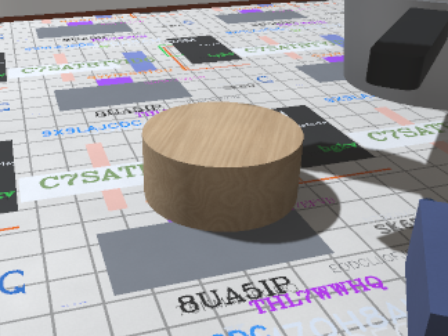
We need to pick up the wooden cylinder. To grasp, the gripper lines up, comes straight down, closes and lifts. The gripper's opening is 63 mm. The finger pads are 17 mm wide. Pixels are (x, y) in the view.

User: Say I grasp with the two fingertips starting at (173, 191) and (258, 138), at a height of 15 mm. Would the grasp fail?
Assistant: Yes
